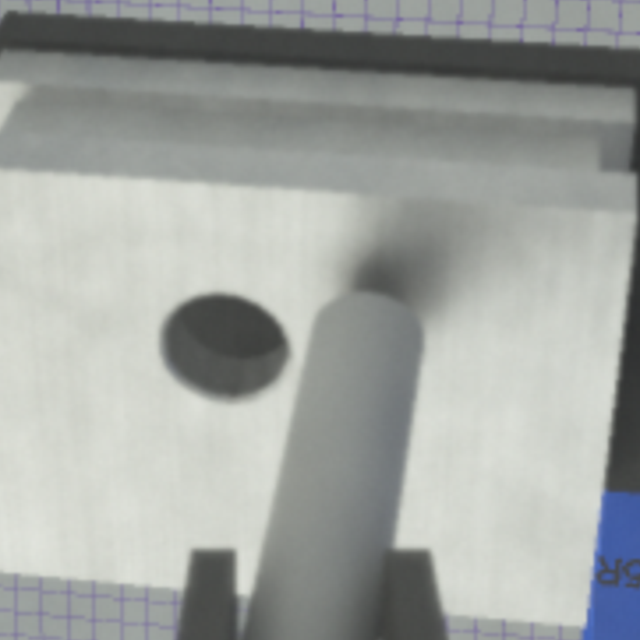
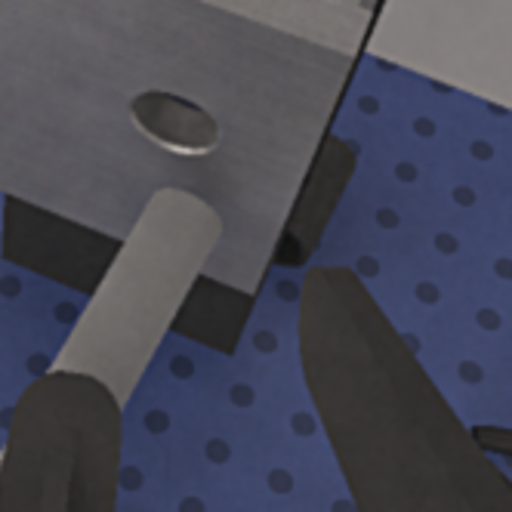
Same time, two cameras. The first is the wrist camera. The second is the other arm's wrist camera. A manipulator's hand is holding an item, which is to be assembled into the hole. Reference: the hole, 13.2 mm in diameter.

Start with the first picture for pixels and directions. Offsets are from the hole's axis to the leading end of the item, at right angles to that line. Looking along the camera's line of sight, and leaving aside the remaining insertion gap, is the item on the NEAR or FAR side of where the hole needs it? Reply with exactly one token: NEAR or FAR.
NEAR

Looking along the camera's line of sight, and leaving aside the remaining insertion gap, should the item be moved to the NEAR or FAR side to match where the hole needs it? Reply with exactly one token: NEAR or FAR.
FAR

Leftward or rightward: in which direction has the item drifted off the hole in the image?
Rightward

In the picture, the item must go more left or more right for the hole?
More left

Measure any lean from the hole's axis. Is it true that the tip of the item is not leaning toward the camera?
No

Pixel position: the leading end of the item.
[367, 337]

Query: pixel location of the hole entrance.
[225, 349]

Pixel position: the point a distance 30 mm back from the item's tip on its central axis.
[327, 552]

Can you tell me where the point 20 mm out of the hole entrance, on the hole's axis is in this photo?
[189, 466]

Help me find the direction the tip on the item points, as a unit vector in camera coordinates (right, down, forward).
[0.15, -0.64, 0.75]

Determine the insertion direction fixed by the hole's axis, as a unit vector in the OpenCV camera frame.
[0.14, -0.57, 0.81]

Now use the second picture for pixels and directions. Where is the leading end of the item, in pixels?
[187, 213]

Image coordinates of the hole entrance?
[173, 123]

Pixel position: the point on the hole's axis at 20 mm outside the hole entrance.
[122, 234]

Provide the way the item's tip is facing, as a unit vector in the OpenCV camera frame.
[0.51, -0.73, 0.45]

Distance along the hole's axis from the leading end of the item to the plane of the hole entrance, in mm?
4.5 mm

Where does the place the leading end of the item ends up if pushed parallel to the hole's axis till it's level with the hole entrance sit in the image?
[197, 190]

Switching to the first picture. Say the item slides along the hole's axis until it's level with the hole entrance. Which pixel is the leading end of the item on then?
[372, 312]

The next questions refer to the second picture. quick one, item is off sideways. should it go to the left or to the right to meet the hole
to the left

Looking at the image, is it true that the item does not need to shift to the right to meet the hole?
Yes
